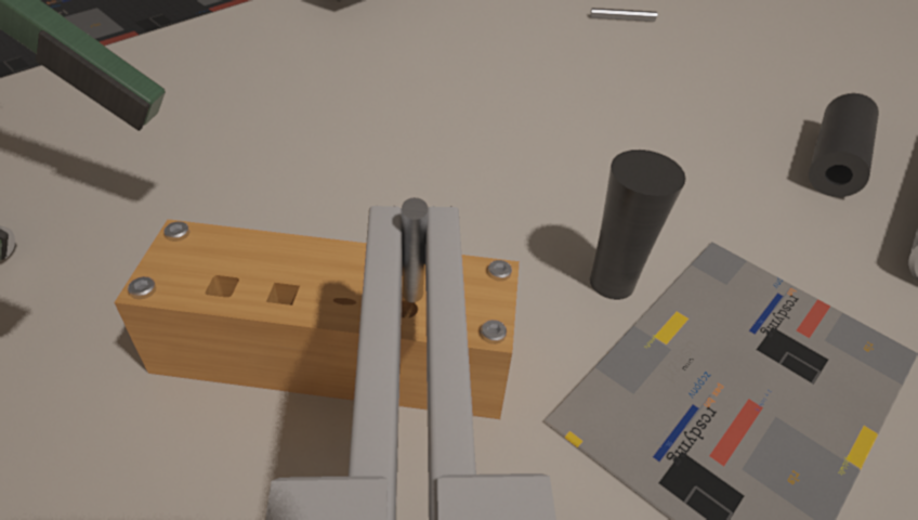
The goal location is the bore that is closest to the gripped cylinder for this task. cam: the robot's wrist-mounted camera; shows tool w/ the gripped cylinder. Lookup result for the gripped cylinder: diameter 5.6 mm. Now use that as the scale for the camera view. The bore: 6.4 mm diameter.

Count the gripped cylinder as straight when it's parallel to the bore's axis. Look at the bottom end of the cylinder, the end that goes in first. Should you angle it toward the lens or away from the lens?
toward
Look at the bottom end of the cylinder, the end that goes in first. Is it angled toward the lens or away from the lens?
away
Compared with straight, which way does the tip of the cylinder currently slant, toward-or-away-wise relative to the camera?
Away from the camera
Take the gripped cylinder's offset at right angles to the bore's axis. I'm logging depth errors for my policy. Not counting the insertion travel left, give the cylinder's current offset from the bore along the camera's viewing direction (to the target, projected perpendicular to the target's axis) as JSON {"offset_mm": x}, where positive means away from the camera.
{"offset_mm": -5}
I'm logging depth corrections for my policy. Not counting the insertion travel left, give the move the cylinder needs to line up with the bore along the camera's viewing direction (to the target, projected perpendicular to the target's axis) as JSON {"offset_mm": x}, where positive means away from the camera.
{"offset_mm": 5}
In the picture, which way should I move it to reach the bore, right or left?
left
